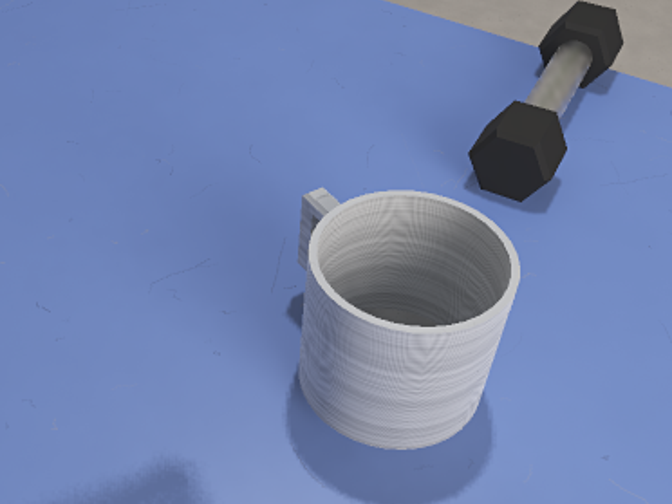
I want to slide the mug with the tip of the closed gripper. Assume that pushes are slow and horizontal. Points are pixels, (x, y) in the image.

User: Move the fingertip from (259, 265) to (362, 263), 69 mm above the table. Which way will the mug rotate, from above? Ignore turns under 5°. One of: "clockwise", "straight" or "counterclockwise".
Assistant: straight
